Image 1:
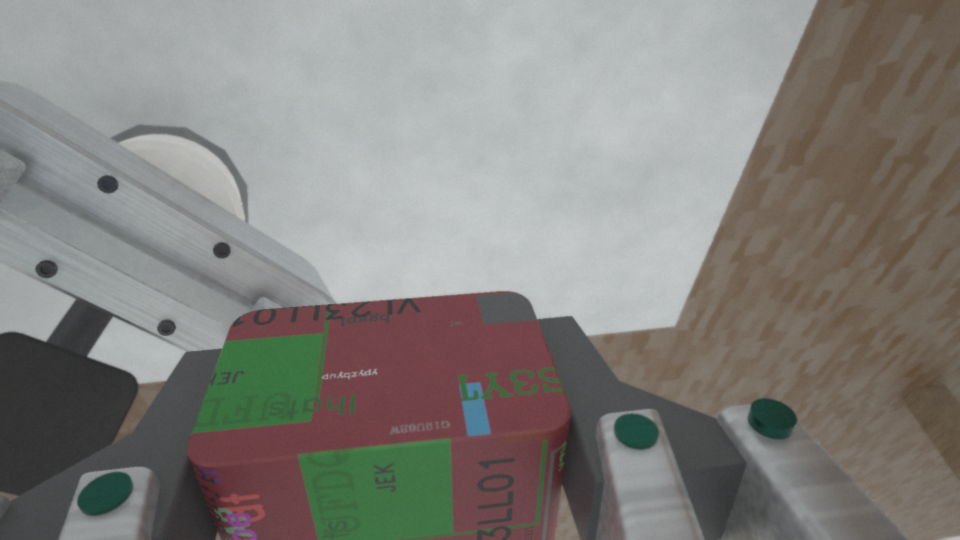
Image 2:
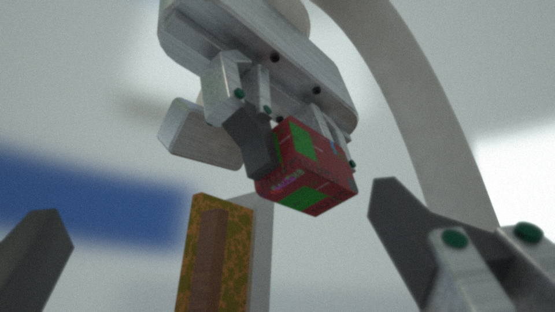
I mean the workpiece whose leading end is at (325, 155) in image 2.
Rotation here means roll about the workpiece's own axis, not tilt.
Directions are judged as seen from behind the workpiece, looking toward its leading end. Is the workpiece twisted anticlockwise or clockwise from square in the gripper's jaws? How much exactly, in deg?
0 degrees
